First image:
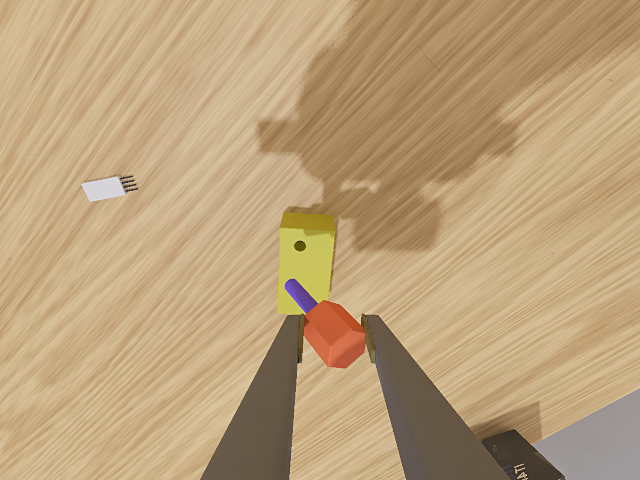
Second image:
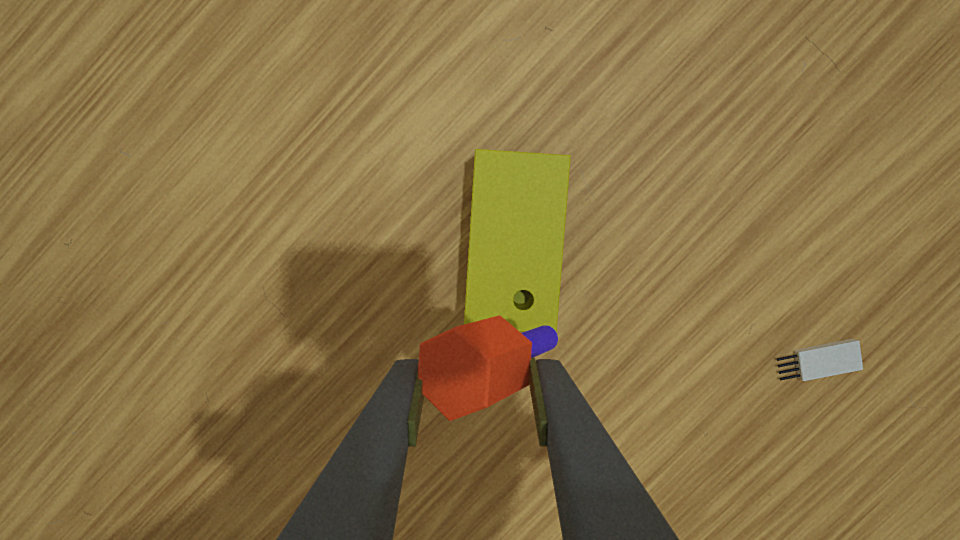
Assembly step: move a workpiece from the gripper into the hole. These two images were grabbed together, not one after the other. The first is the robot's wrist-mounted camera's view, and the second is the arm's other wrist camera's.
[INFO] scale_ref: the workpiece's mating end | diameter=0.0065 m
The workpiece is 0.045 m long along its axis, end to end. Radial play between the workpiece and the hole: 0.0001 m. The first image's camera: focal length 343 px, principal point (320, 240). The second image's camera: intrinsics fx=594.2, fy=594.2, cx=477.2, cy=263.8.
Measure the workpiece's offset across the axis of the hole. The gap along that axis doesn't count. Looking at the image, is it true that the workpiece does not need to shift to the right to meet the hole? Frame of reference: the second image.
Yes
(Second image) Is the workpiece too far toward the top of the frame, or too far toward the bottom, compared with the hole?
Too far toward the bottom
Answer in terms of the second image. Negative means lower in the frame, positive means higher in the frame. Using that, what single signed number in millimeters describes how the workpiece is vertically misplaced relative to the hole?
-3 mm
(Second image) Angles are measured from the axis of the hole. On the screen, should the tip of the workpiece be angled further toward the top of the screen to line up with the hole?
Yes
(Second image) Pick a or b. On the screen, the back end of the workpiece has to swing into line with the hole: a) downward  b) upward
a
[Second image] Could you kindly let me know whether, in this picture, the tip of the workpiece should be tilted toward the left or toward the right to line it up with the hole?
The tip should be tilted toward the left.
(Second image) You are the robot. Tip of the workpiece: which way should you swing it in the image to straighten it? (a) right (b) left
b
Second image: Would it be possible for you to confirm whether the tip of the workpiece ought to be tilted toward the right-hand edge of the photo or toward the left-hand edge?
It ought to be tilted toward the left-hand edge.
